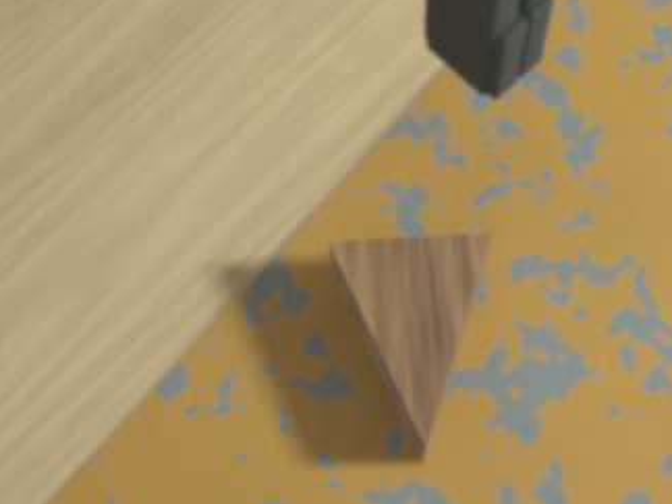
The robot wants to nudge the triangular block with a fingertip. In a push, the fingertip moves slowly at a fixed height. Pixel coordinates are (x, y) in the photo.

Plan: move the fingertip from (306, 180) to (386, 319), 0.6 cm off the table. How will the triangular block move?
It slides, and turns counterclockwise by about 40° (seen from above).
